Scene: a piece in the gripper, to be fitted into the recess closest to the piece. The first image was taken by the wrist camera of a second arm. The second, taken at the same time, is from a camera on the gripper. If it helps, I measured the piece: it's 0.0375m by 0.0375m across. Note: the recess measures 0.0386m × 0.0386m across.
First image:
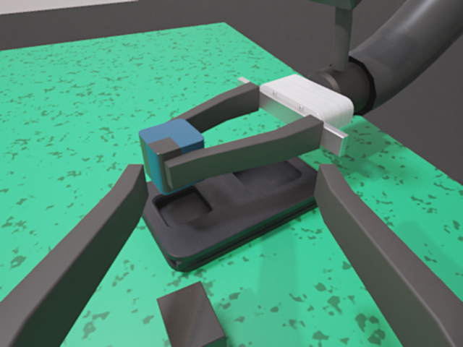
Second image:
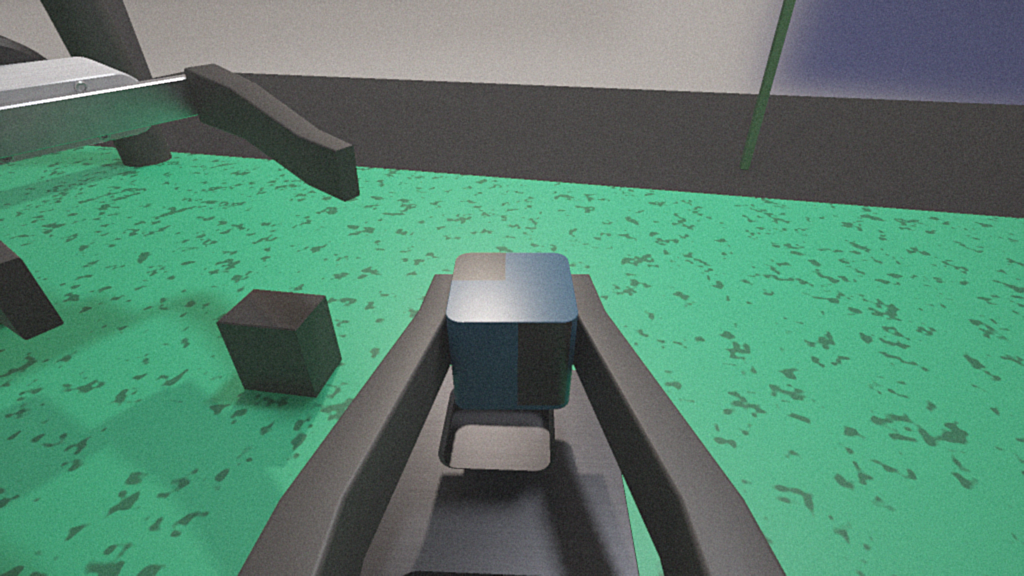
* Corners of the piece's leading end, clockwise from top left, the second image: (463, 333), (560, 333), (570, 410), (453, 410)

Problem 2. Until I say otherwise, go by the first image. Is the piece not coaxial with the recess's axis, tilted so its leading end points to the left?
Yes

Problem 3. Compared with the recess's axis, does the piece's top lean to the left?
No
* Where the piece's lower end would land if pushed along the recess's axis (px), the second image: (512, 421)

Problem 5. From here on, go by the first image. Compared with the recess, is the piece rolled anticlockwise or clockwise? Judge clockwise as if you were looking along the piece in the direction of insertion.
Anticlockwise

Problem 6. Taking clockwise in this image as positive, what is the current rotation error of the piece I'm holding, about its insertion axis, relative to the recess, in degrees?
-2.3°
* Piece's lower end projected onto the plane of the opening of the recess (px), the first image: (179, 200)
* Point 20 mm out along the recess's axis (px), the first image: (180, 185)
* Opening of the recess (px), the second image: (499, 422)
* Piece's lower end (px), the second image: (512, 368)
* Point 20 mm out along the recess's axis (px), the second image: (498, 384)
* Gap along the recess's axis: 28 mm

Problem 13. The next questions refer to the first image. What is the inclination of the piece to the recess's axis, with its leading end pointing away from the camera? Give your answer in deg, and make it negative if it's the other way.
-0.6
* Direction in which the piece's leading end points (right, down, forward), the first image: [-0.01, 0.79, 0.61]
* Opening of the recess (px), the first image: (182, 203)
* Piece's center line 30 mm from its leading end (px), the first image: (171, 141)

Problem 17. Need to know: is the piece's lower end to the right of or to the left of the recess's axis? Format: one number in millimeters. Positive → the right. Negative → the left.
-2

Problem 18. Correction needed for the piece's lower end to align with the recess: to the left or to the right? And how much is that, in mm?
Right, 2 mm
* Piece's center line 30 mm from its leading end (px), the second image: (511, 299)

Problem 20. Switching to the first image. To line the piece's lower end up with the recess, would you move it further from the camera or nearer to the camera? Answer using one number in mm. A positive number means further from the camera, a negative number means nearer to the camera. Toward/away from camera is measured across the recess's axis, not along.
-4

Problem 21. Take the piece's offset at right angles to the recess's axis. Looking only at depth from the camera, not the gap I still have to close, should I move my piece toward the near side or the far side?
Toward the near side.
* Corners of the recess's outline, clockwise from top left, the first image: (152, 198), (193, 182), (214, 208), (170, 227)
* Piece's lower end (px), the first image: (175, 174)

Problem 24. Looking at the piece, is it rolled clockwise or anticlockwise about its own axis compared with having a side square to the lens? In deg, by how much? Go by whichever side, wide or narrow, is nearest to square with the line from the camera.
Anticlockwise, 22.3°

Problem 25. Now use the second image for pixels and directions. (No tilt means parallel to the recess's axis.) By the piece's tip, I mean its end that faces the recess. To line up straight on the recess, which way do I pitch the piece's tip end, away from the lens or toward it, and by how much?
Toward the lens, 1.9°

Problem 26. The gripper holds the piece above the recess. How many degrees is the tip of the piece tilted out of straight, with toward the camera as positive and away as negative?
-1.9°
